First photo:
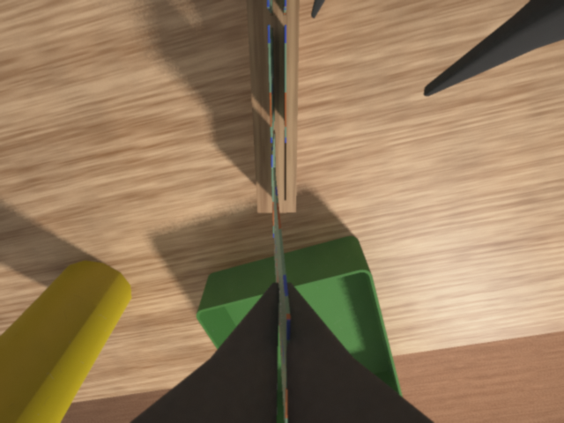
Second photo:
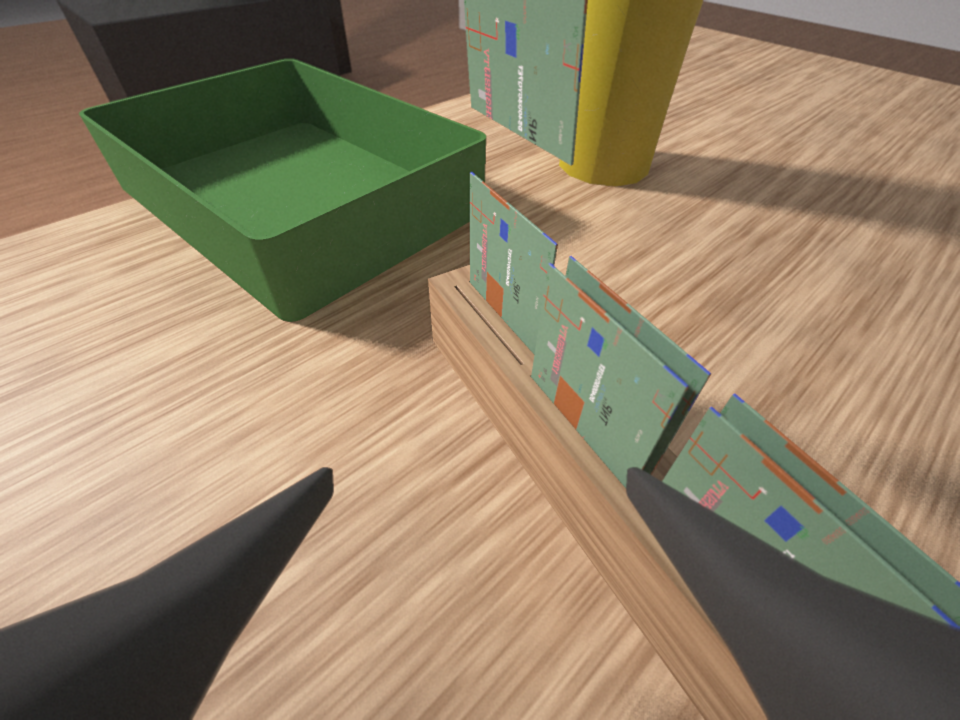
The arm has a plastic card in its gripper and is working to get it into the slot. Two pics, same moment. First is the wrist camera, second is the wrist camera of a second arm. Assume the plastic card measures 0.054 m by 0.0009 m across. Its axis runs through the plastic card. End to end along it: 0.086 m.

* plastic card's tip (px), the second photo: (516, 133)
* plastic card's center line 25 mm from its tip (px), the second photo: (516, 33)
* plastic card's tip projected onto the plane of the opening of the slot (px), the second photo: (502, 321)
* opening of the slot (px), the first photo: (285, 167)
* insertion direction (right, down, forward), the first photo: [0.00, -0.49, 0.87]
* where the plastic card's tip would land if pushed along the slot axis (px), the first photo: (276, 163)
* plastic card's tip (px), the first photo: (274, 216)
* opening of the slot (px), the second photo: (486, 322)

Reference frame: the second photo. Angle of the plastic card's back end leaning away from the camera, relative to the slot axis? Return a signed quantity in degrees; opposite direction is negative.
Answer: 1

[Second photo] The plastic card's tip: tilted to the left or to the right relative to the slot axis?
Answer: right

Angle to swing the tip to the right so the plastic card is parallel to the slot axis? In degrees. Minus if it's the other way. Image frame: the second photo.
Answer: -4
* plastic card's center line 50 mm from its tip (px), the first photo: (280, 288)
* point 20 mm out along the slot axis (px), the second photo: (487, 284)
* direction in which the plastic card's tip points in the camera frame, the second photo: [0.06, 0.68, 0.73]
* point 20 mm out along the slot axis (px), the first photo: (285, 178)
